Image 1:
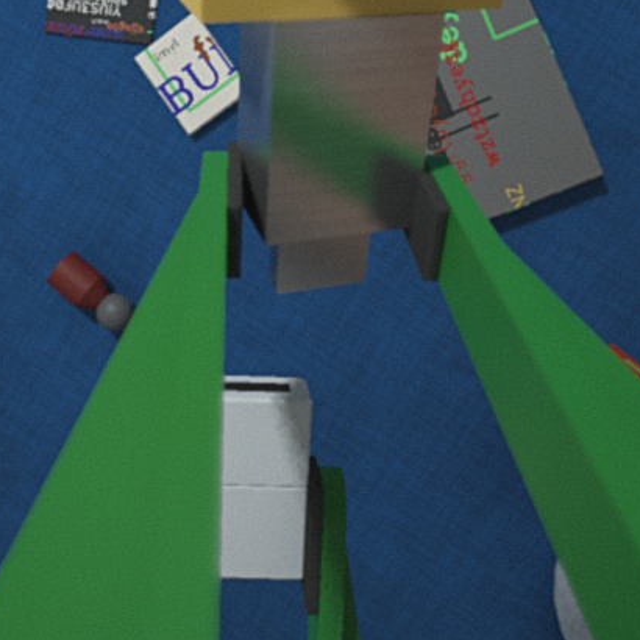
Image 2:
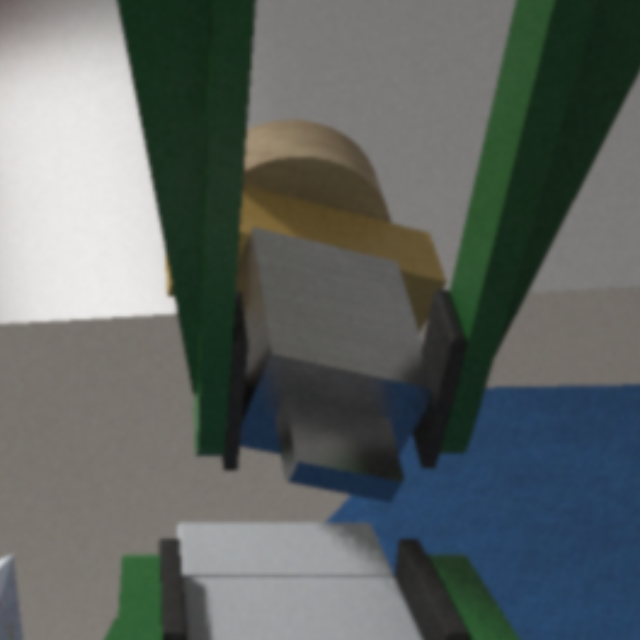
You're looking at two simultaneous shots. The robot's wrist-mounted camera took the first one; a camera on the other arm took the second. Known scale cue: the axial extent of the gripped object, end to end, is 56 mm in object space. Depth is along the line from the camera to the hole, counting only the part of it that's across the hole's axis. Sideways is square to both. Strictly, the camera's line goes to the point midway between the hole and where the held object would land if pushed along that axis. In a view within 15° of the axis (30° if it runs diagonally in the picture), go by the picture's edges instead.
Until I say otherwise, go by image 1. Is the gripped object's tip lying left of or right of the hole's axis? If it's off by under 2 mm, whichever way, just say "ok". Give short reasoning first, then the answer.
Tip at (316, 281), hole at (243, 386)
Gap along the axis ≈ 14.6 mm
Pushed straight in, it lands at (311, 394)
Its miss has a component of 68.4 px right
Scale that way ≈ 7.82 px/mm
Offset = 68.4 / 7.82 = 8.7 mm
Final answer: Right

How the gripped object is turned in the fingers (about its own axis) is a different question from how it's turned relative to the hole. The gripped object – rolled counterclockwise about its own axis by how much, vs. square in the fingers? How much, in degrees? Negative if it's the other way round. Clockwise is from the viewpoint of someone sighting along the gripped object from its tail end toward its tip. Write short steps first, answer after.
Across its tip, its midline runs from (274, 287) to (357, 275)
Square in the fingers, that would run from (272, 280) to (360, 282)
So it's rolled about 15° counterclockwise
Final answer: 15

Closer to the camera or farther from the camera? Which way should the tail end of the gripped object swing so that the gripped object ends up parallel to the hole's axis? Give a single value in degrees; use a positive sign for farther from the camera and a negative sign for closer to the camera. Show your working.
If it were straight, the gripped object would be seen about 77° from end-on
It's seen about 56° from end-on
Its tail end leans 77 - 56 = 21° closer to the camera, so its tip points farther from the camera
Final answer: 21

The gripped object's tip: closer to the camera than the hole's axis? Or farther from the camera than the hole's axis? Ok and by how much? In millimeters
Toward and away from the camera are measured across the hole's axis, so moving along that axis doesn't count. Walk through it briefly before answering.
Image 1: tip at (316, 281), hole at (243, 386)
Image 2: tip at (345, 482), hole at (271, 564)
Let g be the gap along the axis, d the offset away from image 1's camera, and s the offset to the right in image 1
s ≈ 8.7 mm
In image 1 it looks 13.0 mm out along the axis: 0.94 g + 0.35 d - 0.02 s = 13.0
In image 2 it looks 6.2 mm out along the axis: 0.43 g - 0.89 d - 0.16 s = 6.2
Solving: g = 14.6 mm, d = -1.5 mm
Final answer: 1.5 mm closer

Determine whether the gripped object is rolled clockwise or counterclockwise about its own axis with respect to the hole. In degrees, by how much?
15° counterclockwise

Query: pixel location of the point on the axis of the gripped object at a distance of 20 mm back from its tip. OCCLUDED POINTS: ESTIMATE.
(328, 133)

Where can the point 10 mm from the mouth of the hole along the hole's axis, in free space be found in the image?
(246, 311)

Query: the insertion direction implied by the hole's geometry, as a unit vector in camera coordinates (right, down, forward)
[-0.03, 0.99, 0.10]

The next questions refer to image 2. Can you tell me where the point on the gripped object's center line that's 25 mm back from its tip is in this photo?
(315, 335)

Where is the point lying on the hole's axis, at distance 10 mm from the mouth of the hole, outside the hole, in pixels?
(261, 521)

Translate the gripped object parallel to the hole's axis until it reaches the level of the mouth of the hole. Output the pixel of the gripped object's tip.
(371, 541)

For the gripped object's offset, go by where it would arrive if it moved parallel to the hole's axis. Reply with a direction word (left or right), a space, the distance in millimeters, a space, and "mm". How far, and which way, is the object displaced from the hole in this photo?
right 8.8 mm
